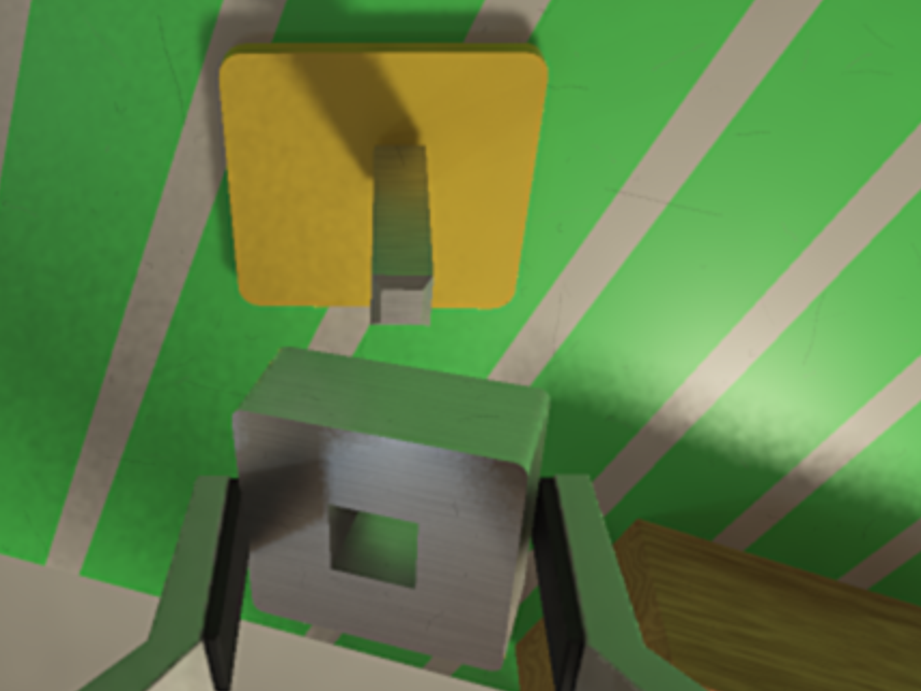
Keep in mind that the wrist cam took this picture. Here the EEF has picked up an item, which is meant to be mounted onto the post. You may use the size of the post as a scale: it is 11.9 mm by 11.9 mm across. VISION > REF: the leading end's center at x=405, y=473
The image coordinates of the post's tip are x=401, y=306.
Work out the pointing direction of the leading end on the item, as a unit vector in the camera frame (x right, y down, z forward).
[0.35, -0.60, 0.72]
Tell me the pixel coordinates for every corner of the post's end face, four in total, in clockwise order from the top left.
x=381, y=289, x=422, y=290, x=420, y=323, x=380, y=322
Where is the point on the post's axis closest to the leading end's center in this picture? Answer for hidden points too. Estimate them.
x=404, y=496
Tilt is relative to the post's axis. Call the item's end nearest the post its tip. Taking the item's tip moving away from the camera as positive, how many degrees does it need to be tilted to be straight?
-7°
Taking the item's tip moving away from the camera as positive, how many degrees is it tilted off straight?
7°
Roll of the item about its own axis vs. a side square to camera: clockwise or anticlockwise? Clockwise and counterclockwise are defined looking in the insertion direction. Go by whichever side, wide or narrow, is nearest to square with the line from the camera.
Anticlockwise
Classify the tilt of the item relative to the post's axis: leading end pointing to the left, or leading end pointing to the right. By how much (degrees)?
Right, 17°
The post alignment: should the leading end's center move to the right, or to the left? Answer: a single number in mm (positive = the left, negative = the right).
0.2
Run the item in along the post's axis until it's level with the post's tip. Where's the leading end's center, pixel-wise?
x=402, y=284
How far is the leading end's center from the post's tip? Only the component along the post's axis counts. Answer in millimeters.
49.6 mm
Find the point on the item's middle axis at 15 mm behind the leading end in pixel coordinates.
x=376, y=538
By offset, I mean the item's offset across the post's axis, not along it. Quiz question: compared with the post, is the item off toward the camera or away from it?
Toward it
